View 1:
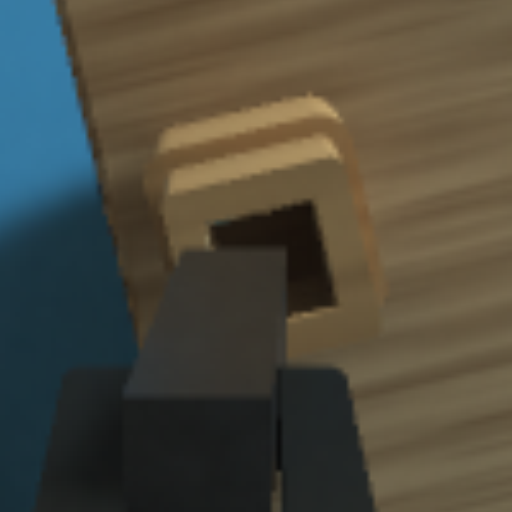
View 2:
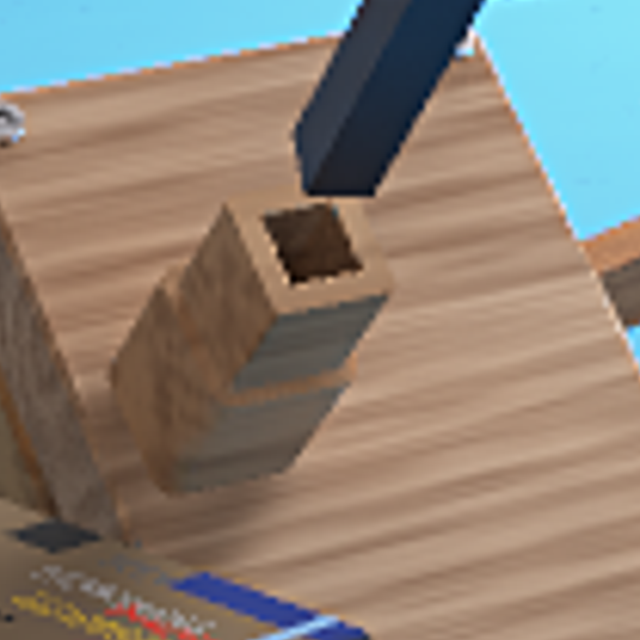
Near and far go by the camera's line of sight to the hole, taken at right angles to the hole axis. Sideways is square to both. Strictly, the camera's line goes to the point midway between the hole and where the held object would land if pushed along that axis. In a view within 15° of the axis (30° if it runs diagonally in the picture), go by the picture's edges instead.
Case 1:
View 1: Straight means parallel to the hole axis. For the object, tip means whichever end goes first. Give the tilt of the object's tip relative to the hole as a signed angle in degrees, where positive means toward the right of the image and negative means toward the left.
+3°
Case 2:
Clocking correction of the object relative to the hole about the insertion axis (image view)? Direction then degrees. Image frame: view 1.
CCW 13 deg
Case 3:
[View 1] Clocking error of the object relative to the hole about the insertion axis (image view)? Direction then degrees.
CW 13 deg
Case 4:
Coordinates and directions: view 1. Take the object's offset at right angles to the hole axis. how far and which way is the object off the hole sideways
3.6 mm left
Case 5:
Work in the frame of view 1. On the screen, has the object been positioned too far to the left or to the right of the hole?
It has been positioned too far to the left.
